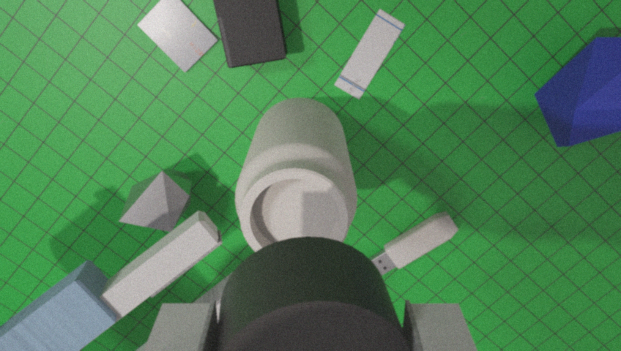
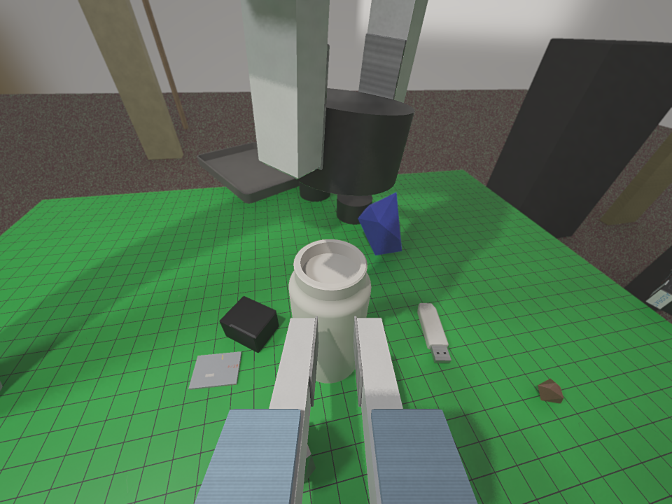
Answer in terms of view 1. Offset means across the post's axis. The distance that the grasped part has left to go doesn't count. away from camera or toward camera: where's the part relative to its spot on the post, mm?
away from camera, 1.8 mm
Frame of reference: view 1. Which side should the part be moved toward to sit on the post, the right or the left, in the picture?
left
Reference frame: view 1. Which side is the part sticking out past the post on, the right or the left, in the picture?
right
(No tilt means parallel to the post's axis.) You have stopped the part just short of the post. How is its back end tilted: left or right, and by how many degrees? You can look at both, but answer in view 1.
Right, 5°
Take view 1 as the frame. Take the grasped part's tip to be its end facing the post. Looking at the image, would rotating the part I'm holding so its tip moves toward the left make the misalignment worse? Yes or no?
Yes
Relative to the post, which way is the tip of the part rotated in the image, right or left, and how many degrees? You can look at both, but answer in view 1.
Left, 5 degrees
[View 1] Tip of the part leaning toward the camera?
Yes
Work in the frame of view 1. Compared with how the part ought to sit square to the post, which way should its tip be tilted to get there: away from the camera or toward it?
Away from the camera
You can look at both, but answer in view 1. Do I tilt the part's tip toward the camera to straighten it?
No.
